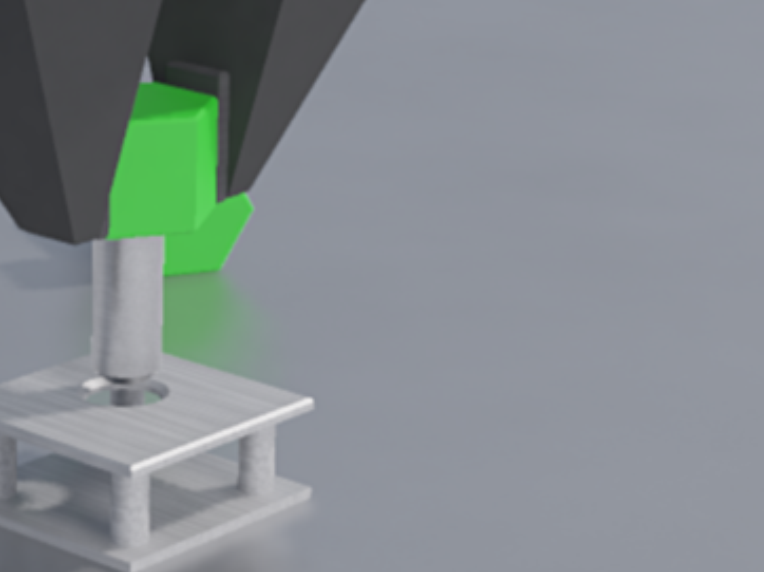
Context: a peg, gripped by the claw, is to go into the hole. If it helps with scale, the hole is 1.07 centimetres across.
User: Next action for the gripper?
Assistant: It's lined up and straight, so guide it straight in.
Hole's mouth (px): [123, 391]
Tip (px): [126, 377]
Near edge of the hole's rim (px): [123, 404]
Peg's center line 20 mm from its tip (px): [128, 240]
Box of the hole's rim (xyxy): [85, 378, 162, 404]
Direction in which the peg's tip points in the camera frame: [-0.05, 0.97, 0.24]
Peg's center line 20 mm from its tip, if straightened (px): [128, 240]
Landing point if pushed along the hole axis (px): [126, 391]
